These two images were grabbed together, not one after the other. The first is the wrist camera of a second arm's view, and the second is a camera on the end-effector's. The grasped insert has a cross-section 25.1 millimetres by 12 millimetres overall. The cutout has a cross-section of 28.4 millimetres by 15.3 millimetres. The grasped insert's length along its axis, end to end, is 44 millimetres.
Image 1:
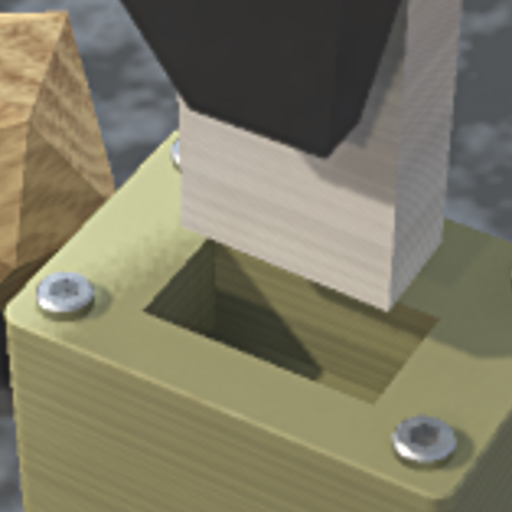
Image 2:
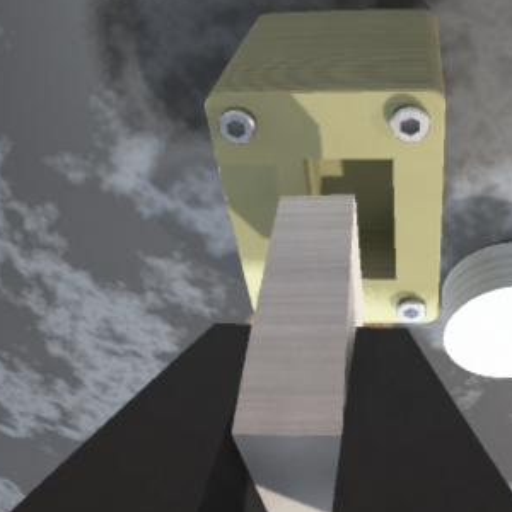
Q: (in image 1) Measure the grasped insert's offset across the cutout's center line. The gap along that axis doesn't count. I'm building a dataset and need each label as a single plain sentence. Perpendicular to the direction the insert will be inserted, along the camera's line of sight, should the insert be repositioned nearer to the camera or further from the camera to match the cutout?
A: It should be repositioned nearer to the camera.

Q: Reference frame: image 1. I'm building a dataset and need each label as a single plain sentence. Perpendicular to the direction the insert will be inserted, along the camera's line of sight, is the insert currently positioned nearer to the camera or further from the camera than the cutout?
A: It is positioned further from the camera.

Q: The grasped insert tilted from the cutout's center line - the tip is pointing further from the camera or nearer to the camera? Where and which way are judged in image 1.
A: further

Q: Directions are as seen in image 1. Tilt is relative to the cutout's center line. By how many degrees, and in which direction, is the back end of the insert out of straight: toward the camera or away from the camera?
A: 3°, toward the camera

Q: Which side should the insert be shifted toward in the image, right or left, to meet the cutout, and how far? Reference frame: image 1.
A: Left, 2.0 mm

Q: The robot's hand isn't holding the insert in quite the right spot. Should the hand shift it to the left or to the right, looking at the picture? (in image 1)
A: It should shift it to the left.

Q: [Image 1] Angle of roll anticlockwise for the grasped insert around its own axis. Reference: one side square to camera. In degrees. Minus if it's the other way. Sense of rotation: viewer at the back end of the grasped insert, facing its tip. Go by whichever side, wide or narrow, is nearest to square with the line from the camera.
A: -28
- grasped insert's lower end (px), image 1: (310, 234)
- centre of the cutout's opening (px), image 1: (290, 314)
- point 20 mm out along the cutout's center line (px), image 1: (293, 170)
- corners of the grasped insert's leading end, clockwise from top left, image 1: (238, 161), (441, 241), (388, 311), (181, 226)
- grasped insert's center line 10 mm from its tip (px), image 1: (313, 163)
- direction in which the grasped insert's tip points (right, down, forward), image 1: [0.01, 0.69, 0.72]
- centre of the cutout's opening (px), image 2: (352, 224)
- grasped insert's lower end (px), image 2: (324, 254)
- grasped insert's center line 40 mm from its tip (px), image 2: (304, 462)
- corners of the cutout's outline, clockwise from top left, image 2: (302, 159), (393, 158), (396, 279), (319, 278)
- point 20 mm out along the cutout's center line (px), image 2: (343, 305)
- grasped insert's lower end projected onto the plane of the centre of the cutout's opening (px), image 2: (329, 224)
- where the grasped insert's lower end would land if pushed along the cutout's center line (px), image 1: (309, 292)
